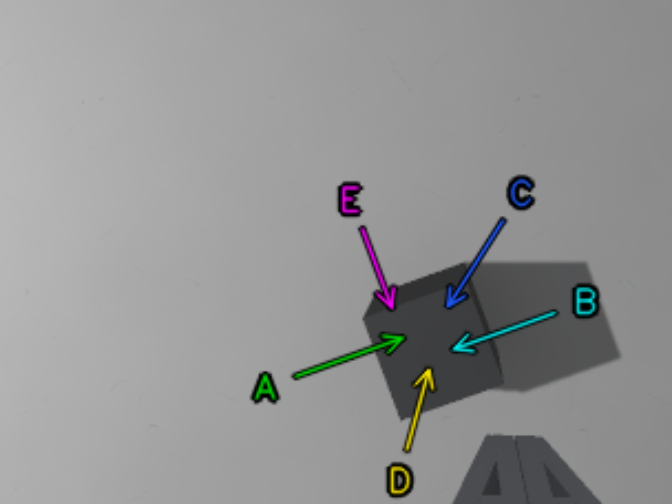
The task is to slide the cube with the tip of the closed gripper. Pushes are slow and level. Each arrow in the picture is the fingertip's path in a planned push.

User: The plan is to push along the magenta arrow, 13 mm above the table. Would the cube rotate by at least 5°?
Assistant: Yes
